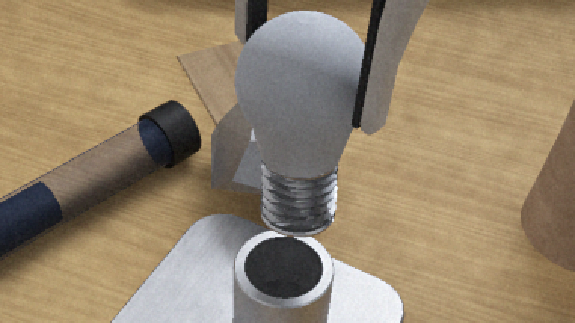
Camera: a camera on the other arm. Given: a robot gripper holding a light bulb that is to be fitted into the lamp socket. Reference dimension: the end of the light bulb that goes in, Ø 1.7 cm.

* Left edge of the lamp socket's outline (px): (244, 263)
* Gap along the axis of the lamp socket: 15.1 mm
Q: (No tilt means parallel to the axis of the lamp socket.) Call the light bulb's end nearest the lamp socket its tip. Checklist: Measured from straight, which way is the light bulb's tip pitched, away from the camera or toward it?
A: The tip is pitched 9° toward the camera.
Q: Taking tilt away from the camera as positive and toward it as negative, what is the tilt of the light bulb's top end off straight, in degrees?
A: +9°
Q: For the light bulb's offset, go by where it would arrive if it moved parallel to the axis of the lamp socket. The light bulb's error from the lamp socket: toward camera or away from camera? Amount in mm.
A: Away from camera, 2.8 mm.
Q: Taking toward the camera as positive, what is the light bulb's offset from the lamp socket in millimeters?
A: -2.8 mm
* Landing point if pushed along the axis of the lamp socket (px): (293, 258)
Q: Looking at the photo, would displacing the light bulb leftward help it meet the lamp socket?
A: Yes
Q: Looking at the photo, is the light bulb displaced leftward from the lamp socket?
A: No
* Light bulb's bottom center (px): (297, 215)
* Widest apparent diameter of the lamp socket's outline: 79 px
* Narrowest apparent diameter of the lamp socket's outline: 61 px
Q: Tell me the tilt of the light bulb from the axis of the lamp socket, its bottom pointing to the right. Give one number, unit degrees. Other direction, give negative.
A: 1
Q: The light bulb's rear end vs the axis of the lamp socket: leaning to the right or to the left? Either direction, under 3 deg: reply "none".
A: none
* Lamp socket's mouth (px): (283, 266)
